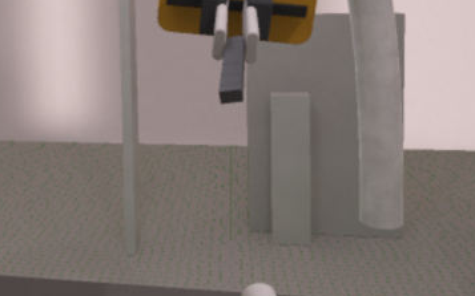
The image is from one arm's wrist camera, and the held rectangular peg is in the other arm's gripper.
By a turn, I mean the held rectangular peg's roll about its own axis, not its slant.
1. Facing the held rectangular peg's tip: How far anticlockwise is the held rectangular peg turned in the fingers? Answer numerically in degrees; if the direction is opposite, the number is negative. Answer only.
16
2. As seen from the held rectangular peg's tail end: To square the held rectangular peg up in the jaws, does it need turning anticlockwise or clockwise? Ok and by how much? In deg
Anticlockwise, 16°
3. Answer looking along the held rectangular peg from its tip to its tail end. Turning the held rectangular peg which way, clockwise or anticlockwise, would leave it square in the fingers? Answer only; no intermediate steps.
Clockwise
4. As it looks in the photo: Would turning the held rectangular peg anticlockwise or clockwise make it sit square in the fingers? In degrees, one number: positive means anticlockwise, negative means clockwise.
-16
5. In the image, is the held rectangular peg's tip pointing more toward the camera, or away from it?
Toward
